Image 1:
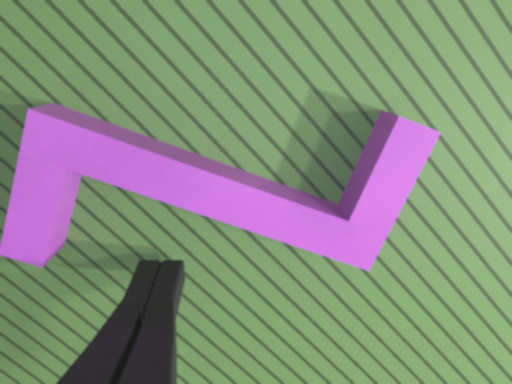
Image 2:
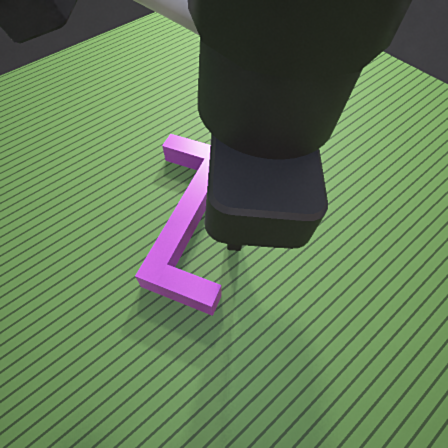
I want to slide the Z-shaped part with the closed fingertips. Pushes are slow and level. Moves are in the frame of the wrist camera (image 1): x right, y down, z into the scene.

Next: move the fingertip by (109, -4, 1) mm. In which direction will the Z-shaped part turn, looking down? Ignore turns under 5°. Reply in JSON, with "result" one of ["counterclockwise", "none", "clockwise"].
{"result": "none"}
